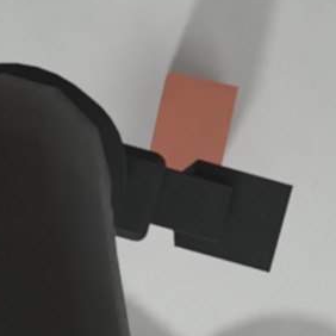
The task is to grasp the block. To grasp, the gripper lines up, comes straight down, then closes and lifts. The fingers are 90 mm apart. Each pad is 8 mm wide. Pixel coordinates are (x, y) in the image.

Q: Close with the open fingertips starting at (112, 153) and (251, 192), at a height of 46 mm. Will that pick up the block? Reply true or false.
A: true
